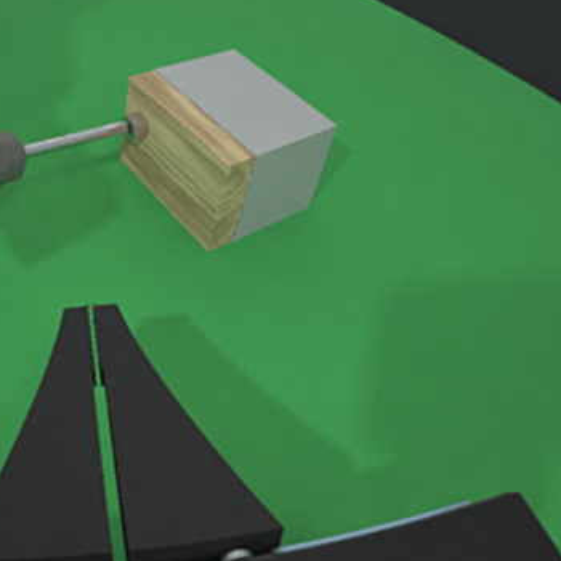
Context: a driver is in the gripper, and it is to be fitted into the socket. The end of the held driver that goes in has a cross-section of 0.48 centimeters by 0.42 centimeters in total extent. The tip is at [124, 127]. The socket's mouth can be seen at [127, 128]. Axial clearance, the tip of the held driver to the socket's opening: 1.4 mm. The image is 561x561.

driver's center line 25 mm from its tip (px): [72, 140]
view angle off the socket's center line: 61 deg
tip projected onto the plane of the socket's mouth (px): [127, 126]
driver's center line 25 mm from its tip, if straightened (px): [69, 143]

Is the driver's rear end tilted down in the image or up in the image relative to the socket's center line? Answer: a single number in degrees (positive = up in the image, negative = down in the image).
2

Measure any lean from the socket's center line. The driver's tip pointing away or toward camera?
away

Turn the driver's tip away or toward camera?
toward

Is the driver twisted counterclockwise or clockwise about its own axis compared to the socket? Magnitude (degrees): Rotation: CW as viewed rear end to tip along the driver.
Hard to tell from this view: somewhere between 32 deg clockwise and 30 deg counterclockwise. A closer look or another angle would help.
